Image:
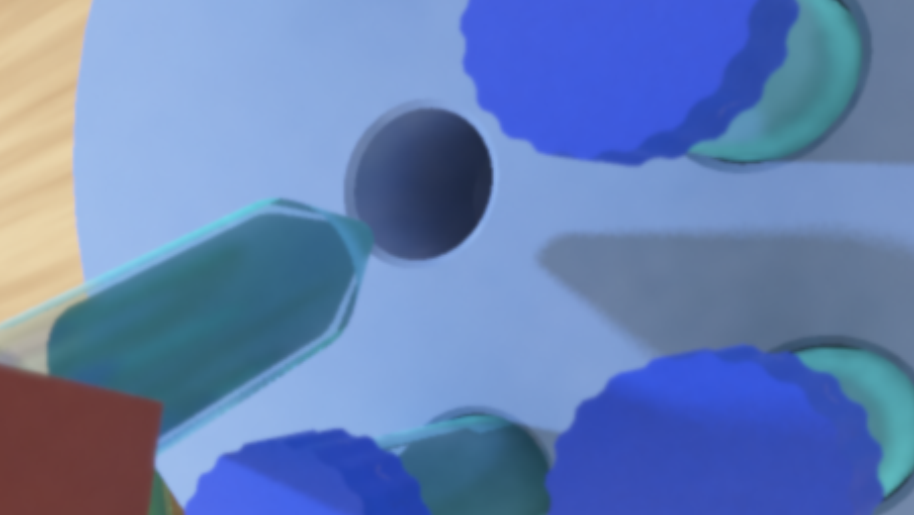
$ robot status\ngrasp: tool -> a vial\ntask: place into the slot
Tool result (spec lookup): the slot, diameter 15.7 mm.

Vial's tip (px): (356, 238)
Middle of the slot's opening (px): (417, 185)
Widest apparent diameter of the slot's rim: 157 px
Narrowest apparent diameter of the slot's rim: 136 px
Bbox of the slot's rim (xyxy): [350, 107, 489, 260]
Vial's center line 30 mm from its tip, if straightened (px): (184, 236)
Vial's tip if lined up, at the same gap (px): (367, 180)
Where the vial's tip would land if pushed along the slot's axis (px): (407, 239)
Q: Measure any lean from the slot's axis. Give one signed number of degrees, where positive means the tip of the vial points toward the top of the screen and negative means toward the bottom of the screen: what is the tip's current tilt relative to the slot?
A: 16
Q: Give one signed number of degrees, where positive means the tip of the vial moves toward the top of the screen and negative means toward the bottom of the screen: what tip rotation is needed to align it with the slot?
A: -16
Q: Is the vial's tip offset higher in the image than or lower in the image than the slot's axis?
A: Lower
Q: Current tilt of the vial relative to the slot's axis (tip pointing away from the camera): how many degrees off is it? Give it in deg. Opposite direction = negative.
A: 0
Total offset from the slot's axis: 6 mm
